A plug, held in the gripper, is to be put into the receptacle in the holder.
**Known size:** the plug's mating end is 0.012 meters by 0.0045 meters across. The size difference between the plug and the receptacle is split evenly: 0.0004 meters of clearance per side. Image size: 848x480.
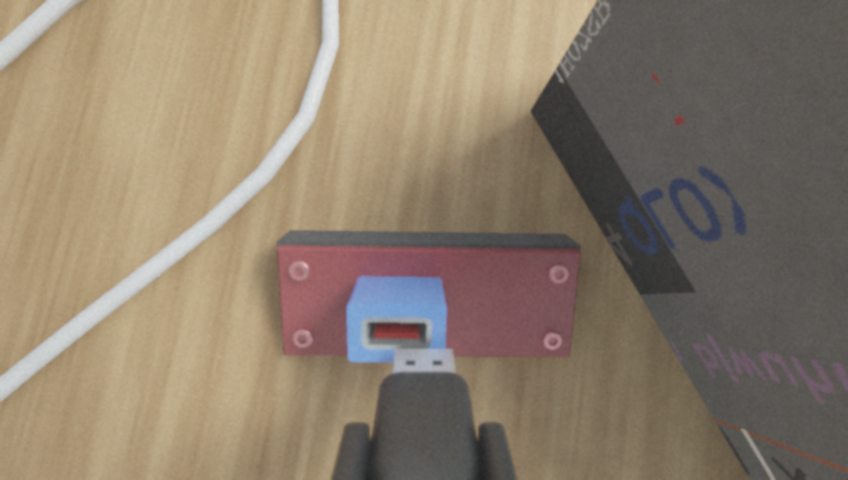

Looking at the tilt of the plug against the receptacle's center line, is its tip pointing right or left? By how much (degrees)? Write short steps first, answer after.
Tip at (424, 358)
30 mm back along its center line: (424, 466)
If it were straight, that would be at (428, 461)
The difference has a component of 3.9 px left
At about 6.9 px/mm, that's 3.9 / 6.9 = 0.6 mm
Its rear end leans asin(0.6 / 30) = 1° that way, so its tip points right
So: Right, 1°
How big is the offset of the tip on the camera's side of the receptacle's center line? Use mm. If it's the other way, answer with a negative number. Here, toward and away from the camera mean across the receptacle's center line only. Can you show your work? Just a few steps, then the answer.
Tip at (424, 358), receptacle at (396, 333)
Gap along the axis ≈ 2.8 mm
Pushed straight in, it lands at (423, 351)
Its miss has a component of 17.8 px farther from the camera
Scale that way ≈ 4.27 px/mm
Offset = 17.8 / 4.27 = 4.2 mm
So: -4.2
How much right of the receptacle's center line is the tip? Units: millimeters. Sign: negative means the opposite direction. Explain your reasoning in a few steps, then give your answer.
Tip at (424, 358), receptacle at (396, 333)
Gap along the axis ≈ 2.8 mm
Pushed straight in, it lands at (423, 351)
Its miss has a component of 27.5 px right
Scale that way ≈ 4.67 px/mm
Offset = 27.5 / 4.67 = 5.9 mm
So: 5.9
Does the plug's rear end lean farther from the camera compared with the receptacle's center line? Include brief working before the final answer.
If it were straight, the plug would be seen about 29° from end-on
It's seen about 30° from end-on
Its rear end leans 30 - 29 = 1° farther from the camera, so its tip points closer to the camera
So: Yes
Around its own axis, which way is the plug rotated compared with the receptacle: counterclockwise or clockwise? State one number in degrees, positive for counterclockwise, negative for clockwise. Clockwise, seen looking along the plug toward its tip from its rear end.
1
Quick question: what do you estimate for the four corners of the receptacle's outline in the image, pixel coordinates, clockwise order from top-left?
(366, 321), (426, 322), (426, 345), (366, 344)
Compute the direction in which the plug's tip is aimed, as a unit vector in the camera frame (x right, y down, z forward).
[0.00, -0.27, 0.96]
